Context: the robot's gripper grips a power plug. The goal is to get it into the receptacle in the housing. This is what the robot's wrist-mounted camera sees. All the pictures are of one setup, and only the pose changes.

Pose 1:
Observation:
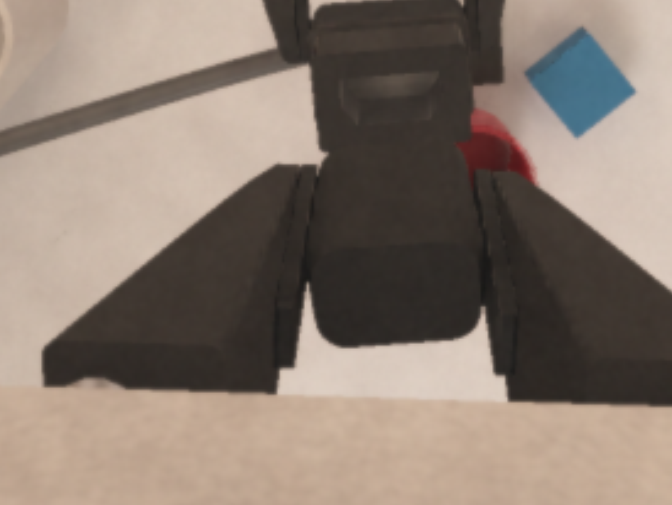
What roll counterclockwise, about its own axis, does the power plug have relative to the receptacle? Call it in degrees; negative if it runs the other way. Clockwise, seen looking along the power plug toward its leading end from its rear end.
0.0
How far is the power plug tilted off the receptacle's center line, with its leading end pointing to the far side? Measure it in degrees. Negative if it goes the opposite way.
0.0
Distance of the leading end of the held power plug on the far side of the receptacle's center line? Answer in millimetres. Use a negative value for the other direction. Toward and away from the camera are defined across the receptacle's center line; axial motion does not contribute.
0.0
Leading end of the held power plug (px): (393, 148)
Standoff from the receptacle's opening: 24.5 mm

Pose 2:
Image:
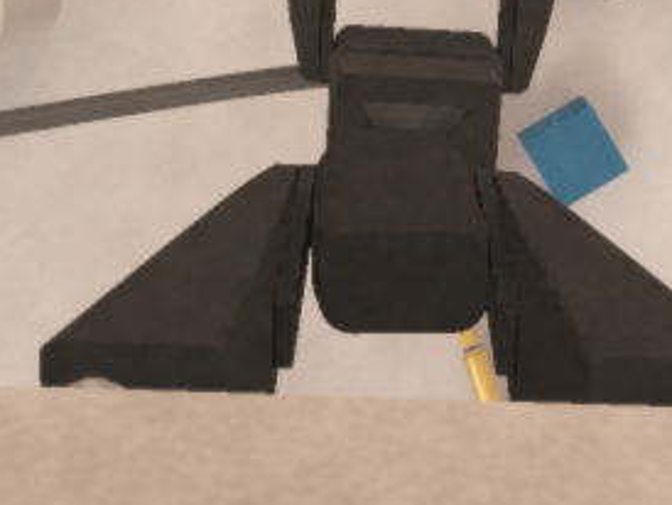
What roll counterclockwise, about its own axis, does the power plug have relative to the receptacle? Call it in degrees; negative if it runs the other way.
2.8
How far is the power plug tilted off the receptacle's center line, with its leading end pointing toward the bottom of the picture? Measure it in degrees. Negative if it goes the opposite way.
0.0
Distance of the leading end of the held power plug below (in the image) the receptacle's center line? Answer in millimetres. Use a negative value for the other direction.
0.0
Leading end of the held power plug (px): (384, 155)
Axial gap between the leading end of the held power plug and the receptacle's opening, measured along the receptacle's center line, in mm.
Unclear from nearly end-on: probably 5 to 22 mm. A side view would settle it.

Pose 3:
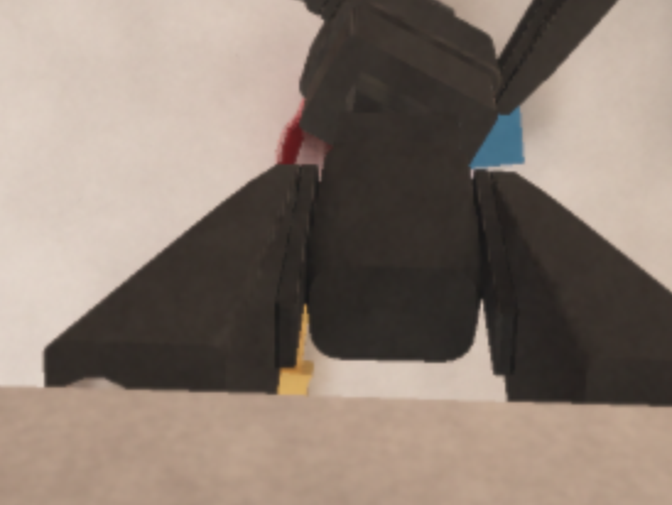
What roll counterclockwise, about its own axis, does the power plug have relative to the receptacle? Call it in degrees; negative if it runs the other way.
27.9
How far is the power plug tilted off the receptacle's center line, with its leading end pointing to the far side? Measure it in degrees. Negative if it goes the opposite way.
-0.6
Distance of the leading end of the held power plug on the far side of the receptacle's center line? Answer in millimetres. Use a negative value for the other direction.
0.0
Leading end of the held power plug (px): (397, 138)
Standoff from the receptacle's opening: 6.8 mm

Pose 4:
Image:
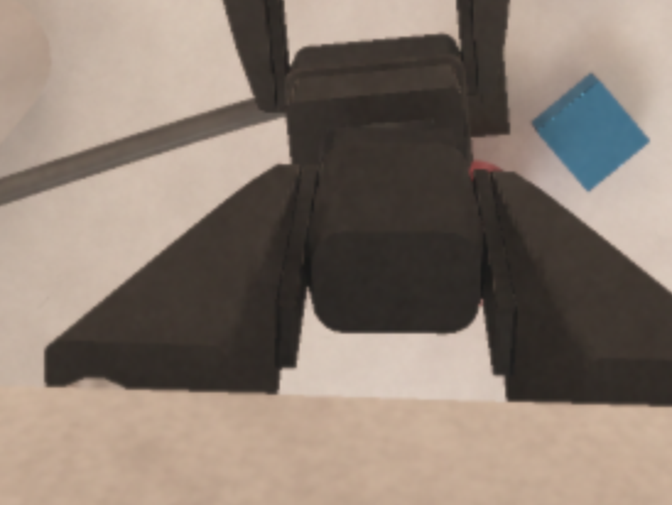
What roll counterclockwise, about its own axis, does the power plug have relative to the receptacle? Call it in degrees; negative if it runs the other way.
-5.8
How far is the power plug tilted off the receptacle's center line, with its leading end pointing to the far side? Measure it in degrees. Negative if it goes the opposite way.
0.0
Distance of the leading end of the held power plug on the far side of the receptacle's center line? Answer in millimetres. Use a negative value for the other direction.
-0.2
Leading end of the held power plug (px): (394, 155)
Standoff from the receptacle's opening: 2.7 mm

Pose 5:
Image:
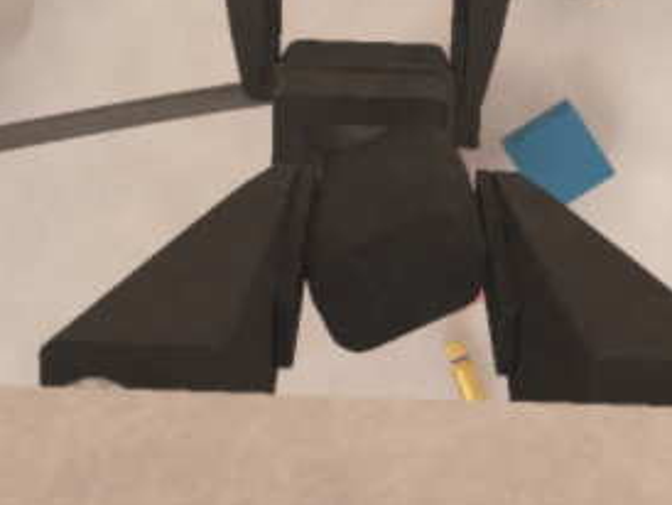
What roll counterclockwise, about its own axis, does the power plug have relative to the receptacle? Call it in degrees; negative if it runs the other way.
27.8
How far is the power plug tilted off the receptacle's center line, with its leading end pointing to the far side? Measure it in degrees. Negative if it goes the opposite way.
0.0
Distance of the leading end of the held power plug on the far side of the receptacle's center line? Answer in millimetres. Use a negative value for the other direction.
-0.9
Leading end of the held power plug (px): (394, 155)
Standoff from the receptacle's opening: 4.2 mm
